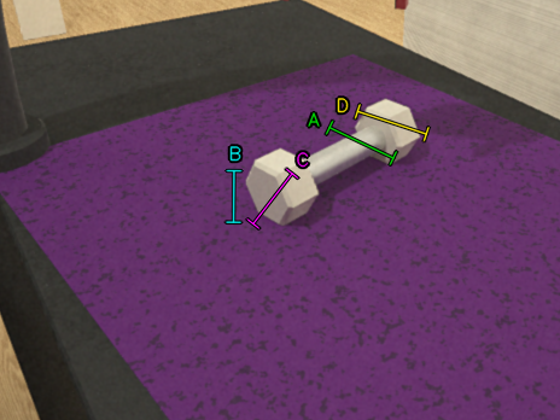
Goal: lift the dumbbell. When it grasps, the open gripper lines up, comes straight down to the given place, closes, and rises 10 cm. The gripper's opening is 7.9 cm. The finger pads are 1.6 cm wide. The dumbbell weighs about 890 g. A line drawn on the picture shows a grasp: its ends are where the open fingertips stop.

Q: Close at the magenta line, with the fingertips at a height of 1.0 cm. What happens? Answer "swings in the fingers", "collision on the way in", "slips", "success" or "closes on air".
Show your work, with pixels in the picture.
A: Open fingertips: [253, 223] and [292, 173]
Way in: clear.
The fingers overlap it by 3.9 cm from their tips.
Width at the pads: 4.1 cm
Once gripped, the pads press on it about 10° from head-on.
Weight: about 890 g
Center of mass: [338, 157], 6.6 cm horizontally from the middle of where it's gripped
That's more twist than the pads can resist.
Answer: swings in the fingers
